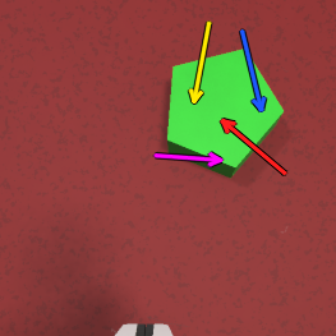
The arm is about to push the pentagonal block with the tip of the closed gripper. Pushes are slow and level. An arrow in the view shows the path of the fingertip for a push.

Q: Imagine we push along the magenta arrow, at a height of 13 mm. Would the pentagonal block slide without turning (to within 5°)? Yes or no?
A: No
